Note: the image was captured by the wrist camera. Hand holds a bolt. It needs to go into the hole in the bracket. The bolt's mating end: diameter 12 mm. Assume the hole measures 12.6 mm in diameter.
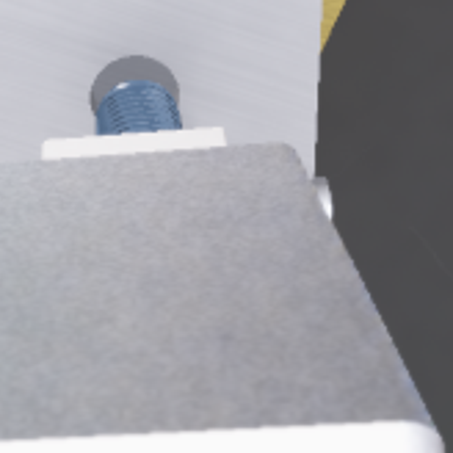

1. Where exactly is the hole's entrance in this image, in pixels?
(134, 97)
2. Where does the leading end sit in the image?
(137, 116)
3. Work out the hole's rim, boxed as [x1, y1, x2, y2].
[89, 55, 179, 138]
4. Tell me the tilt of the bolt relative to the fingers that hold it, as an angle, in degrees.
0
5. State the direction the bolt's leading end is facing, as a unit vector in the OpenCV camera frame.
[0.05, -0.61, 0.79]
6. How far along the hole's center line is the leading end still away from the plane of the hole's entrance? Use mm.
2.1 mm
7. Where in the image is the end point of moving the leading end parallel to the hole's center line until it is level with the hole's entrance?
(137, 110)
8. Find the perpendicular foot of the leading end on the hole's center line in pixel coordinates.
(134, 104)
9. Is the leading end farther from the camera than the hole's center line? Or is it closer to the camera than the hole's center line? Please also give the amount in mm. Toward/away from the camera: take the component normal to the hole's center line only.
1.9 mm farther
